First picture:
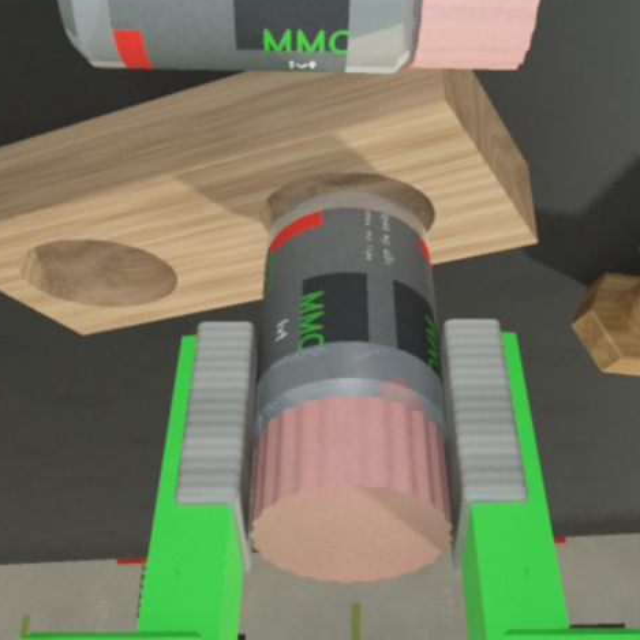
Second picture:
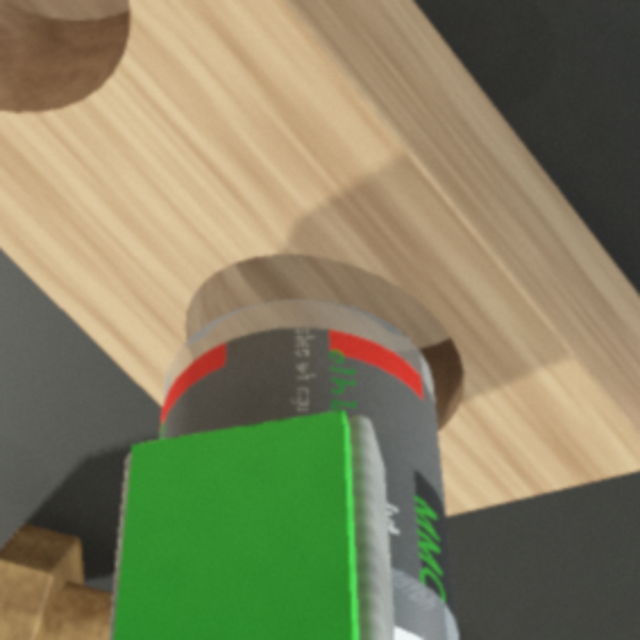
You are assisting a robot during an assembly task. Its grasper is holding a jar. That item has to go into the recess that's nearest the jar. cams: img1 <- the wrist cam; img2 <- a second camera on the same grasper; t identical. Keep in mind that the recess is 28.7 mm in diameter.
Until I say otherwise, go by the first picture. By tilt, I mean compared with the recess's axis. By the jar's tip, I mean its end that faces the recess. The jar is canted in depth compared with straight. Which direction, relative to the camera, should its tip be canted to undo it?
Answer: Toward the camera
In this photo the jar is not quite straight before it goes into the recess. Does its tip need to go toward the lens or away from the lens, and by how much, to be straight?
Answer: Toward the lens, 16°
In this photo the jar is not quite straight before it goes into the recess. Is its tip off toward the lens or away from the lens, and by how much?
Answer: Away from the lens, 16°
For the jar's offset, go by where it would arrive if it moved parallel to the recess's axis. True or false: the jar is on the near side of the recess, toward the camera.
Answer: False
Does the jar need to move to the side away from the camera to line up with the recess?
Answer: No
